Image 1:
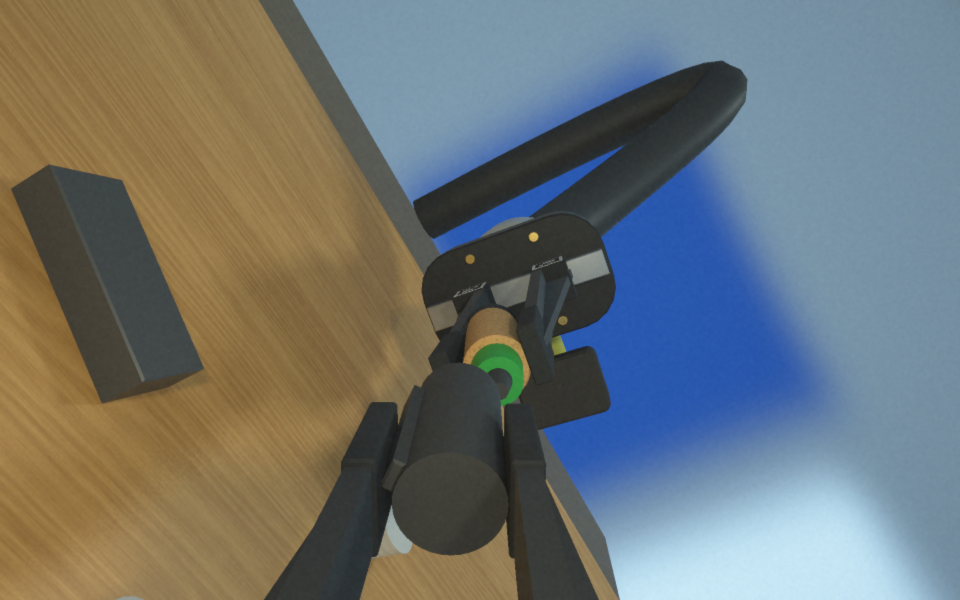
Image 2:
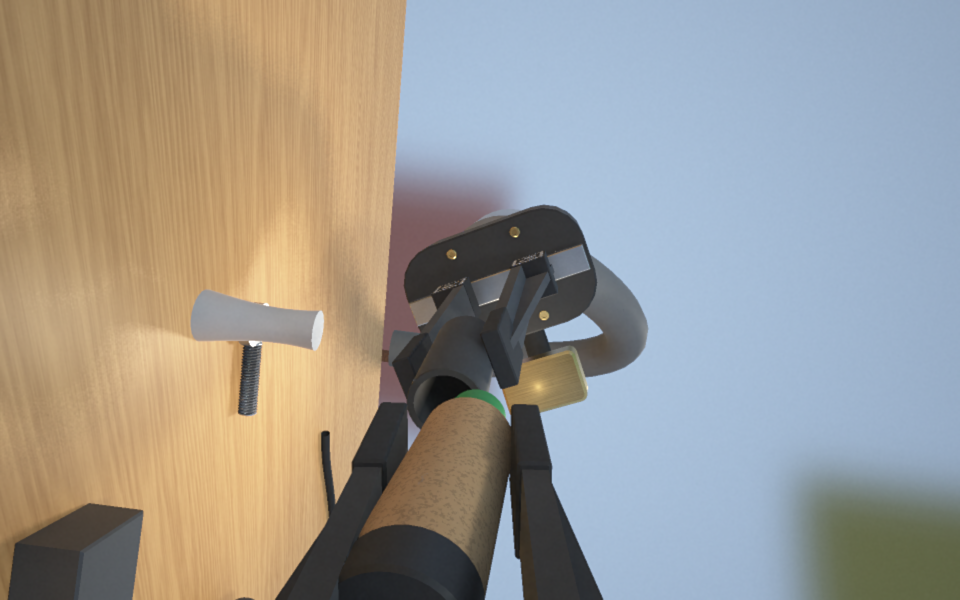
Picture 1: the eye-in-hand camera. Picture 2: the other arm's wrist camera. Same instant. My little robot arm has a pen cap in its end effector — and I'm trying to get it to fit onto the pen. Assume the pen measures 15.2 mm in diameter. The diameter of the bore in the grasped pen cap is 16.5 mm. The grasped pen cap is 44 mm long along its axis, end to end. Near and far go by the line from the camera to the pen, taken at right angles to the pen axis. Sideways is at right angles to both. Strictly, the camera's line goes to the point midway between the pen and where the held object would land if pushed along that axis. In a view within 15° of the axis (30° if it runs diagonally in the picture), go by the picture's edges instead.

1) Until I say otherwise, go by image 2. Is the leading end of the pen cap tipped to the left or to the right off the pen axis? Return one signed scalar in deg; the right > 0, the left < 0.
+4.0
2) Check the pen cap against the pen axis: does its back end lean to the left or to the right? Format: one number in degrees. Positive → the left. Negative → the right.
+4.0
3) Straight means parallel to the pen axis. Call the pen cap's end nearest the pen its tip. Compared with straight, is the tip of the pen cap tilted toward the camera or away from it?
The tip is tilted 3.8° away from the camera.
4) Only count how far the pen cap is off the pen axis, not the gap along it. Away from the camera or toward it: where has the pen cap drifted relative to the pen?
Away from it
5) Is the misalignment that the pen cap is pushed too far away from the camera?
Yes
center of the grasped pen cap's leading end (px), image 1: (459, 401)
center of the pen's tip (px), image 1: (499, 391)
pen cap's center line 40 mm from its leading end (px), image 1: (451, 492)
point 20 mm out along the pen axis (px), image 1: (502, 419)
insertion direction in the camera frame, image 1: [0.00, -0.15, 0.99]
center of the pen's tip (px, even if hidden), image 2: (482, 403)
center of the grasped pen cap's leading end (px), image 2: (445, 405)
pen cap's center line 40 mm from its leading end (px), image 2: (465, 349)
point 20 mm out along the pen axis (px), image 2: (492, 378)
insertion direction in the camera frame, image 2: [-0.14, 0.19, -0.97]
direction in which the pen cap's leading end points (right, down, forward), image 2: [-0.11, 0.28, -0.96]
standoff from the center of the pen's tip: 2.7 mm
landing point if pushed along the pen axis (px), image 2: (443, 408)
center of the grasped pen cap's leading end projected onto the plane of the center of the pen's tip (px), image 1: (459, 397)
